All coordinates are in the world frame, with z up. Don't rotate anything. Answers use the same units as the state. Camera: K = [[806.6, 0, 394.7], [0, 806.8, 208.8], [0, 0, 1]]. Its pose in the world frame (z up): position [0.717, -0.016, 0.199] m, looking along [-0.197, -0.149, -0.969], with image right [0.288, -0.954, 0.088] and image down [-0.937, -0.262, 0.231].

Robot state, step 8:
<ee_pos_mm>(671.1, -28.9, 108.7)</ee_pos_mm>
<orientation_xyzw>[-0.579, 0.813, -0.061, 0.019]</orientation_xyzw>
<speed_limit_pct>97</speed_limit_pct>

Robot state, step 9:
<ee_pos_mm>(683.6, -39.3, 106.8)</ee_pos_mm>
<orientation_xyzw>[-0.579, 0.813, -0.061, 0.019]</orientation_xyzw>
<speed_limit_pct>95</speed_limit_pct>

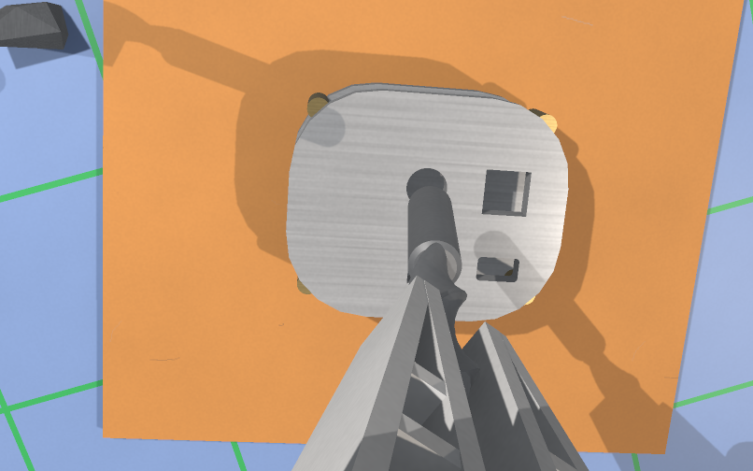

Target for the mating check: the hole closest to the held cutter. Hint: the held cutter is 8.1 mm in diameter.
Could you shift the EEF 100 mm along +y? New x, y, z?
(683.6, 60.7, 106.8)

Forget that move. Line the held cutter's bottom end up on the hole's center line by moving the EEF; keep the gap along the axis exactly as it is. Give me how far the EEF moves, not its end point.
(-1.9, -4.0, 0.0)
